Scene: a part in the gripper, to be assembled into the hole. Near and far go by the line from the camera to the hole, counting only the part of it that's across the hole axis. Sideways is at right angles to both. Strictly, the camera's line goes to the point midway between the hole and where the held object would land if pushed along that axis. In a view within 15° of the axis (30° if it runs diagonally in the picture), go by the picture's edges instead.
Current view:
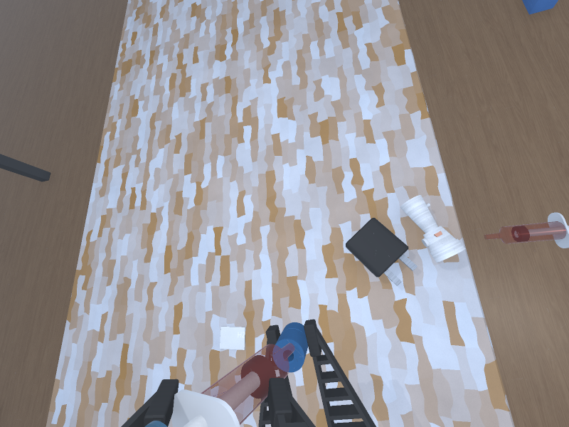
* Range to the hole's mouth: 15.8 cm
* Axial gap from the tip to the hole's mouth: 2.8 mm
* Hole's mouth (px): [288, 355]

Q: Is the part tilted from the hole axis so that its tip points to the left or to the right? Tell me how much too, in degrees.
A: Right, 17°
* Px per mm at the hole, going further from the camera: 1.8
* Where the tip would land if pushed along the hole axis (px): [292, 345]
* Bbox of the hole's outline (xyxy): [282, 349, 293, 361]
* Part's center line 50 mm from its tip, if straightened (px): [262, 419]

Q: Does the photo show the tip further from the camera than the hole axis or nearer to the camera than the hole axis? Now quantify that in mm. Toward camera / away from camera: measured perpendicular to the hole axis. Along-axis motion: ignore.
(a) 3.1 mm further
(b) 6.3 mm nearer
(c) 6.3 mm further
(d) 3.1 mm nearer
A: b

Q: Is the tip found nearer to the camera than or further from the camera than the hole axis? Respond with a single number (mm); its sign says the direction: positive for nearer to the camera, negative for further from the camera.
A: 6.3
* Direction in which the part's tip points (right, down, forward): [0.52, 0.03, 0.85]
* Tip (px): [291, 347]

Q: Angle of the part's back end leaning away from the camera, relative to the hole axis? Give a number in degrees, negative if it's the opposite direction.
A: 7

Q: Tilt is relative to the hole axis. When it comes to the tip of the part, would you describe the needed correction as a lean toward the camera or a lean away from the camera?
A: Away
